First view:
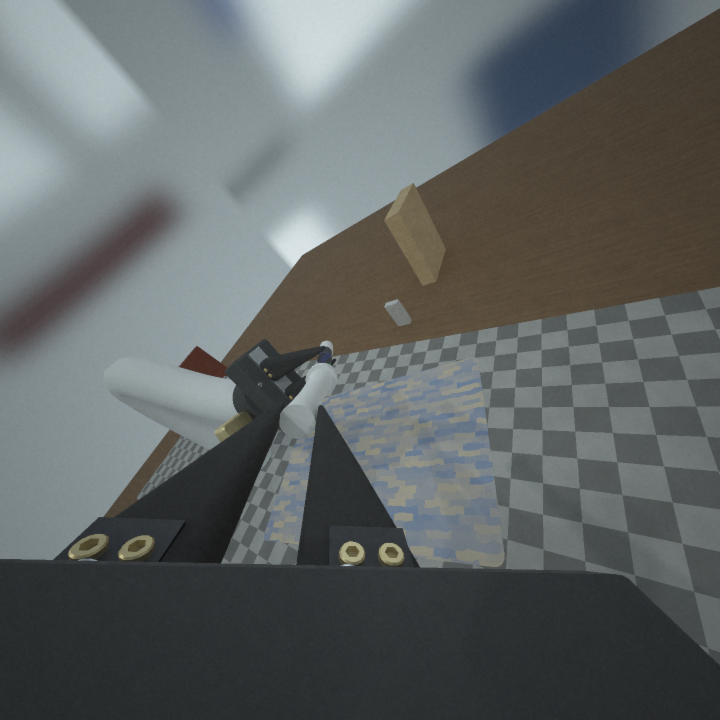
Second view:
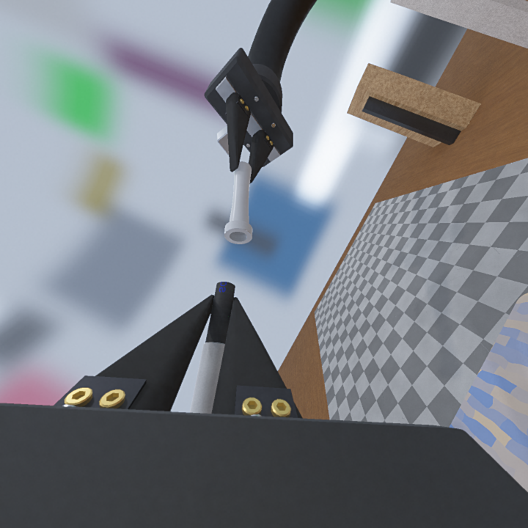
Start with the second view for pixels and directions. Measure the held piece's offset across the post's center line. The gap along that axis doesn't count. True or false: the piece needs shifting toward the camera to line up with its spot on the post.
False
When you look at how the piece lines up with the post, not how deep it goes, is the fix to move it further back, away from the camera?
Yes
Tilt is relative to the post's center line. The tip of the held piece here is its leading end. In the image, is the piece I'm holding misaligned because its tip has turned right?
Yes
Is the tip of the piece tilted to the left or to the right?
The tip is tilted to the right.
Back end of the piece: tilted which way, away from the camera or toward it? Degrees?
Toward the camera, 5.1°
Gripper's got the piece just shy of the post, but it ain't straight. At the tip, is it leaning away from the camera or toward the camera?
Away
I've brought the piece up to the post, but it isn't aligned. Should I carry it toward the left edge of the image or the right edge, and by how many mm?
The left edge, 3.5 mm
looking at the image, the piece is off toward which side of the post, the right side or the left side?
the right side
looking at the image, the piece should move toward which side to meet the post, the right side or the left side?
the left side
